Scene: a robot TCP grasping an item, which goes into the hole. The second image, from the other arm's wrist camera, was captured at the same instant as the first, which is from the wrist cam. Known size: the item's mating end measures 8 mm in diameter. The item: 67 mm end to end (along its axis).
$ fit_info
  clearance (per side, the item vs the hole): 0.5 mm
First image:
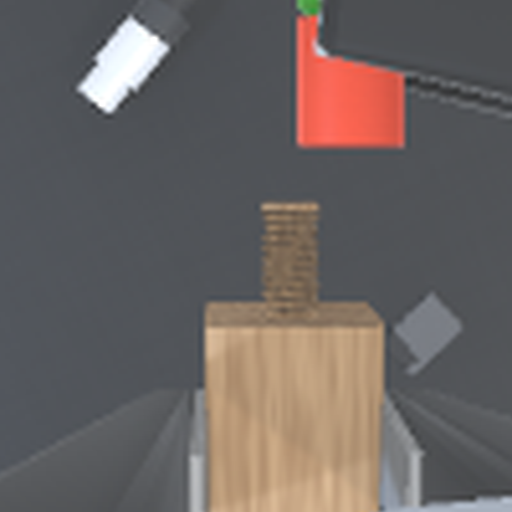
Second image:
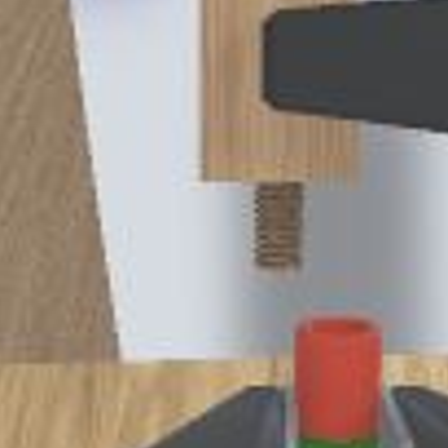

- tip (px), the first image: (290, 203)
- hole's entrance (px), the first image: (351, 145)
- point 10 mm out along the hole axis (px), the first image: (351, 225)
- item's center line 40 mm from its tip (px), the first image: (290, 493)
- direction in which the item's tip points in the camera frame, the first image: [-0.01, -0.97, -0.23]
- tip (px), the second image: (279, 266)
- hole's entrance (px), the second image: (338, 327)
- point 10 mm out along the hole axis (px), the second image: (339, 262)
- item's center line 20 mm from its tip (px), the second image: (279, 138)
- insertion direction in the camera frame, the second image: [0.00, 0.94, 0.34]
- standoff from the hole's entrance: 7.8 mm
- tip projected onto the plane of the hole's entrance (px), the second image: (279, 315)
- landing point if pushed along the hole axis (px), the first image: (290, 144)
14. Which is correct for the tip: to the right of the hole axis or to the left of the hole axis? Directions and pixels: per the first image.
left
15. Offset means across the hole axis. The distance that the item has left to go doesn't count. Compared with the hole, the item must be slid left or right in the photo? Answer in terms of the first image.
Right
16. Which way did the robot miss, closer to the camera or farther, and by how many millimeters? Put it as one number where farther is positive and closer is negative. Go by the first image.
+8.5 mm
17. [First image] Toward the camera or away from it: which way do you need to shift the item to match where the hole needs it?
Toward
